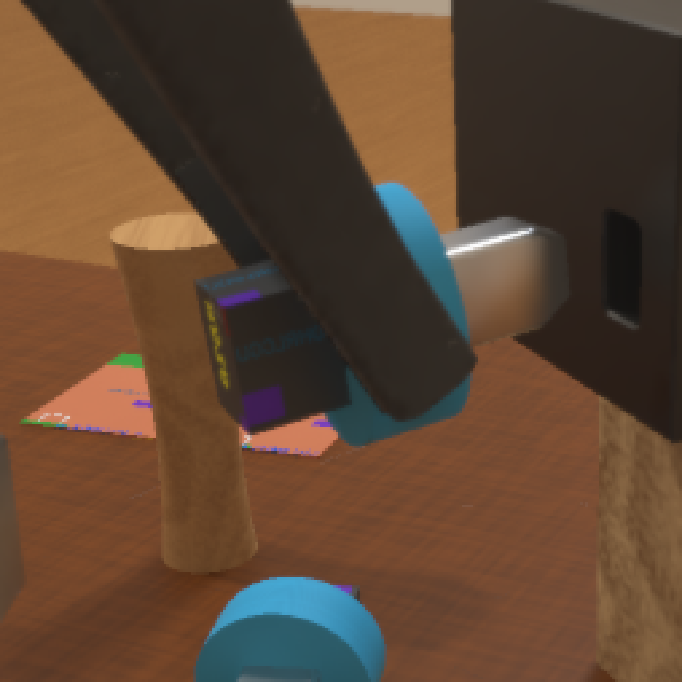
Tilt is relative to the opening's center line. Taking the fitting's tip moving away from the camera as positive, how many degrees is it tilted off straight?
-1.6°

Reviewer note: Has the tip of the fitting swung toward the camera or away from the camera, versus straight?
The tip has swung 1.6° toward the camera.

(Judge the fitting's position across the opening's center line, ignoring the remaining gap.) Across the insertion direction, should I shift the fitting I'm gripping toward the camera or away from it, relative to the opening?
I should shift it toward the camera.

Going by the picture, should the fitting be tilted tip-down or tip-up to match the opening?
tip-down

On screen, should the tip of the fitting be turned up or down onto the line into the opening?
down

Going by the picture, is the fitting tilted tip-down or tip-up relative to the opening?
tip-up

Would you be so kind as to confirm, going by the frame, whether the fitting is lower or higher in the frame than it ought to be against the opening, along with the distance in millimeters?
Higher, 2 mm

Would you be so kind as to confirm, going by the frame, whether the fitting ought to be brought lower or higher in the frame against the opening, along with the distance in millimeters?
Lower, 2 mm
